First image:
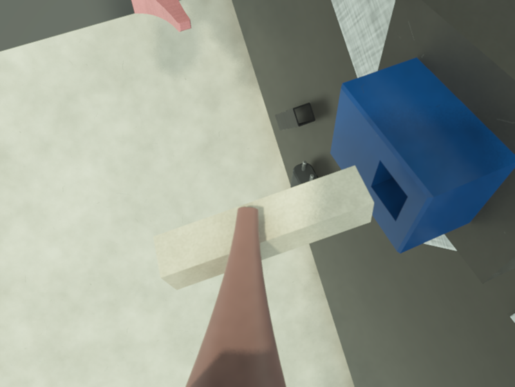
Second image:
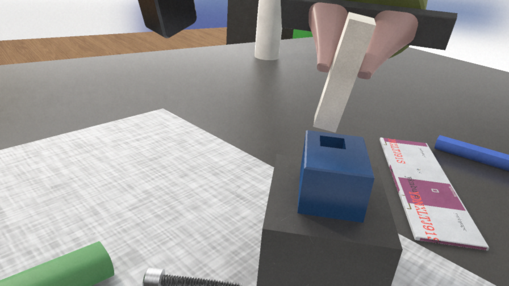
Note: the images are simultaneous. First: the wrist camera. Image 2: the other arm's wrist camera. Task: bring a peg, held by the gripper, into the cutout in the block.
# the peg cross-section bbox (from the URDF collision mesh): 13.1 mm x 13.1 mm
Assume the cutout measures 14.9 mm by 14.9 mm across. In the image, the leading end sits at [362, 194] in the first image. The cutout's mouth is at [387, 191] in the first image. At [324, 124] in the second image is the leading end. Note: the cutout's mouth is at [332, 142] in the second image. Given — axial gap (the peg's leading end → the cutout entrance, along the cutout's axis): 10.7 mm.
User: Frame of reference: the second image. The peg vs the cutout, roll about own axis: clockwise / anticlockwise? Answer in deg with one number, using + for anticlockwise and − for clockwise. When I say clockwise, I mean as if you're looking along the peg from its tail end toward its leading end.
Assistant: -2

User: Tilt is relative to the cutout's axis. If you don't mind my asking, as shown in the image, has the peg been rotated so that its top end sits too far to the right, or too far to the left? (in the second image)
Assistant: Its top end sits 9° too far to the right.

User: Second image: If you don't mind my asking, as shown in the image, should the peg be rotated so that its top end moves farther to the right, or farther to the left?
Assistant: Its top end should move 9° farther to the left.

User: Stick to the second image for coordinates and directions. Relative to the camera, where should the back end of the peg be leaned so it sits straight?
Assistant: Away from the camera

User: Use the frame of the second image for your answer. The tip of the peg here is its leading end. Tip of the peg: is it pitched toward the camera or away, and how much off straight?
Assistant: Away, 6°

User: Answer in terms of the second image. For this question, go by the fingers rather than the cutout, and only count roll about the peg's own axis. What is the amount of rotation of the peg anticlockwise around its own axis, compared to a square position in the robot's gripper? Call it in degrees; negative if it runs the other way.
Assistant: +11

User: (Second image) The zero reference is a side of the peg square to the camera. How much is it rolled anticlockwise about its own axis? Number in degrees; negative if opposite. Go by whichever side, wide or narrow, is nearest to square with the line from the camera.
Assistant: +7

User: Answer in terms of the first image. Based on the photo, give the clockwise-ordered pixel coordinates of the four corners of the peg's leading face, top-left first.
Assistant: [354, 165], [374, 202], [370, 222], [353, 186]

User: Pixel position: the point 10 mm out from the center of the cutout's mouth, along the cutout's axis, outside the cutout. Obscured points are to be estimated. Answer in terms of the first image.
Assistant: [360, 202]

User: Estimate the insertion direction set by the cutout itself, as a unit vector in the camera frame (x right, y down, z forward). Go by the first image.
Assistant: [0.92, -0.35, 0.17]

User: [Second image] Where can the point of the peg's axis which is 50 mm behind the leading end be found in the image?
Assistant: [353, 42]

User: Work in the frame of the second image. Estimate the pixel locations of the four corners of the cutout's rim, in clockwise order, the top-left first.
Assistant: [319, 135], [344, 138], [346, 149], [320, 146]

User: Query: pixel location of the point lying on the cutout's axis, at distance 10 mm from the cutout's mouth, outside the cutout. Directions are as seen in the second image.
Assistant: [335, 126]

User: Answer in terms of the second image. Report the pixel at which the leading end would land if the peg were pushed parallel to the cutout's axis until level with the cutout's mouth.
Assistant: [322, 140]

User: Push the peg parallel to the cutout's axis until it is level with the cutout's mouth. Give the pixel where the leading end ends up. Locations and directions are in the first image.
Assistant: [393, 181]

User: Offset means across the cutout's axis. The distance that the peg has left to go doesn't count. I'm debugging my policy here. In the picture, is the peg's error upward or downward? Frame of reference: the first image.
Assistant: Upward
